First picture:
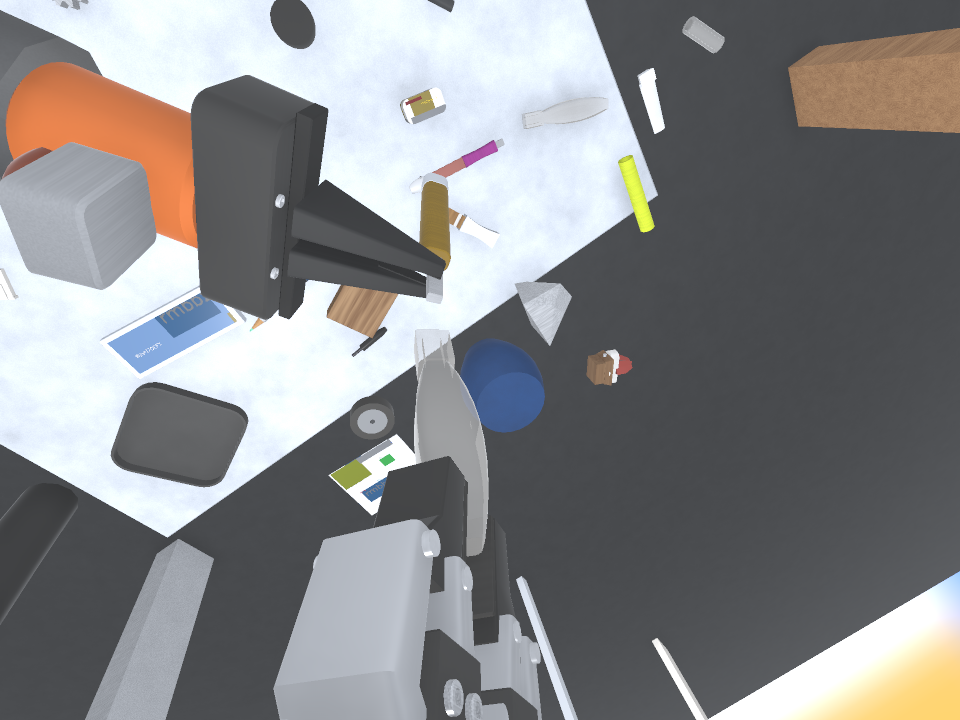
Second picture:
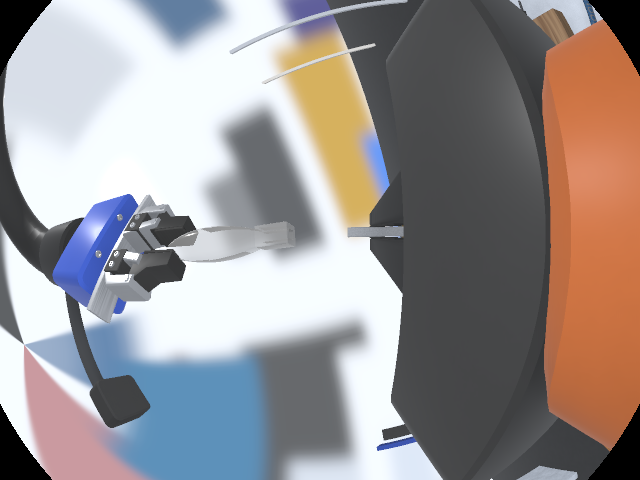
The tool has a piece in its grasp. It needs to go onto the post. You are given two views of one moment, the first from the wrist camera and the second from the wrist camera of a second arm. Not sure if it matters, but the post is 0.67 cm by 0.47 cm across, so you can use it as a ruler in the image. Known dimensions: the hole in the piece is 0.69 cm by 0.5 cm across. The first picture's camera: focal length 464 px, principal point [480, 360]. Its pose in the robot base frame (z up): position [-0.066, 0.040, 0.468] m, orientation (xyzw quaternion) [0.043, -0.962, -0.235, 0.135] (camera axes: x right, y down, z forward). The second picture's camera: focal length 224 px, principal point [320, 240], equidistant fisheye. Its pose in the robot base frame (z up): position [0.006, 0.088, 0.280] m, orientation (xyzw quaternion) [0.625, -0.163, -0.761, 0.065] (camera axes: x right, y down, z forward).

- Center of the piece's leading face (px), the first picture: [431, 340]
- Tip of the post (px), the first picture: [434, 298]
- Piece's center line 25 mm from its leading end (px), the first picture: [438, 385]
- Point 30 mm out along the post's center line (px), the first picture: [434, 347]
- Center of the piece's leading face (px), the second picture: [291, 234]
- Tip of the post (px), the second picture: [347, 232]
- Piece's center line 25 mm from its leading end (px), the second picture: [246, 240]
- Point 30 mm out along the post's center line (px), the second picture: [286, 233]
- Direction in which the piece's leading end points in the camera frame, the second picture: [0.98, -0.12, -0.18]
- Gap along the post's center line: 27.4 mm
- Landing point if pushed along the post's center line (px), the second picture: [347, 233]
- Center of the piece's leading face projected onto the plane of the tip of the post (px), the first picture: [431, 296]
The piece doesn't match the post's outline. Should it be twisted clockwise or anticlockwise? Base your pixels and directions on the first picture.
clockwise
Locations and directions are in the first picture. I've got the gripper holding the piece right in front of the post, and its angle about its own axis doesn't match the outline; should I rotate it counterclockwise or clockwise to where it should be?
Rotate it 12° clockwise.
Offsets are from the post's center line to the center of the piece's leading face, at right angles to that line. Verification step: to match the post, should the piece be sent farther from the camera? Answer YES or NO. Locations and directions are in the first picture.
YES
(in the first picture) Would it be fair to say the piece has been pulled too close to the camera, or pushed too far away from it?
pulled
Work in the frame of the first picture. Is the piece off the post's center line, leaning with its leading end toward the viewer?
No
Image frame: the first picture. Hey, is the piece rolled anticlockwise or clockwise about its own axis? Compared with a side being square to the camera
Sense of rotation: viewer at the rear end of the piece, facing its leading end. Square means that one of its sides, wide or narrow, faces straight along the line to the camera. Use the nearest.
Clockwise
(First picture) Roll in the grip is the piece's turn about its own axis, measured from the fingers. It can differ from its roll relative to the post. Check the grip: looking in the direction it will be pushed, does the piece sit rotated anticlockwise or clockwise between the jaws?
It sits rotated clockwise between the jaws.
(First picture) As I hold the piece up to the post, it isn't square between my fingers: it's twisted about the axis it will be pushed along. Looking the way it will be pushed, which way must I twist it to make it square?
Counterclockwise
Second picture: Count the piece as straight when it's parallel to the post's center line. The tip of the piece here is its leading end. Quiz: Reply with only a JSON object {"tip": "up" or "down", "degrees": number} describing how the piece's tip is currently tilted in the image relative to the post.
{"tip": "up", "degrees": 6}
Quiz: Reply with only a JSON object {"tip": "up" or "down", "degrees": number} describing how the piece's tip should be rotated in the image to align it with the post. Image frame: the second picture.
{"tip": "down", "degrees": 6}
